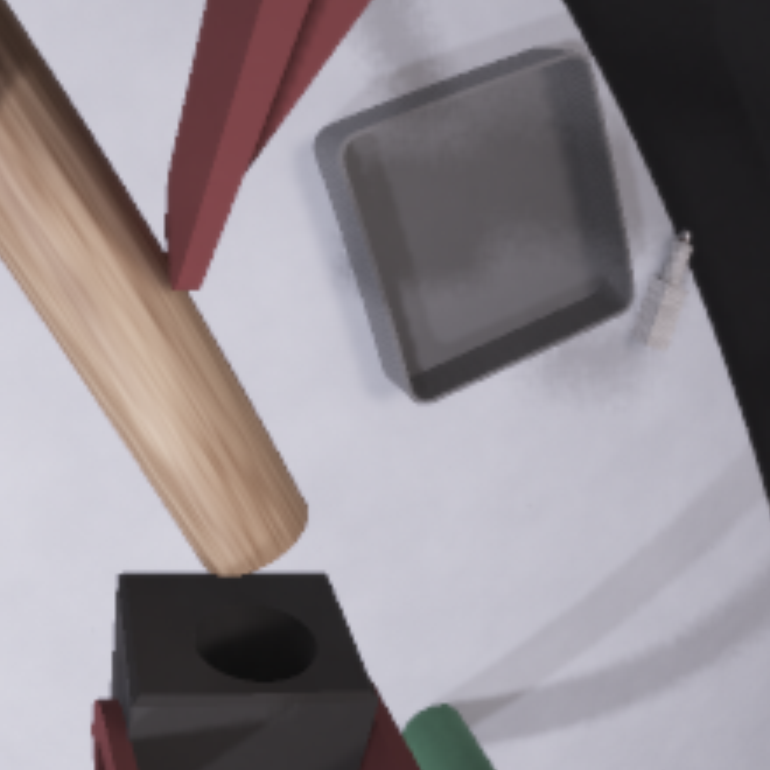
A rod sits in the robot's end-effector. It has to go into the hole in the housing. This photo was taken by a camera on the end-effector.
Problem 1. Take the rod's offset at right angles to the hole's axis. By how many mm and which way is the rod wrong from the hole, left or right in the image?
3.3 mm left

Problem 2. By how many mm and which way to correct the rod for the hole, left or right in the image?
3.3 mm right

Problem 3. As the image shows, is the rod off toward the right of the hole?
No

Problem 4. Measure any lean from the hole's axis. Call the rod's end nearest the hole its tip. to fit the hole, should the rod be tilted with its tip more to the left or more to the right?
left

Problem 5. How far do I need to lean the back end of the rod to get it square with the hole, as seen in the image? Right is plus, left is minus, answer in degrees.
31°

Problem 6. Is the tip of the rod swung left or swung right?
It's swung right.

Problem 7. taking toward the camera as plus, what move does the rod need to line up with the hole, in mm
+10.1 mm

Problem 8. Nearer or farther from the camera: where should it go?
nearer

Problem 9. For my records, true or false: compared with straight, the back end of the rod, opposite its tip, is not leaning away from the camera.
True

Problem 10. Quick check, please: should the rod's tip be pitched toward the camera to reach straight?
Yes

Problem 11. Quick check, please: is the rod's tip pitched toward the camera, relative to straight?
No
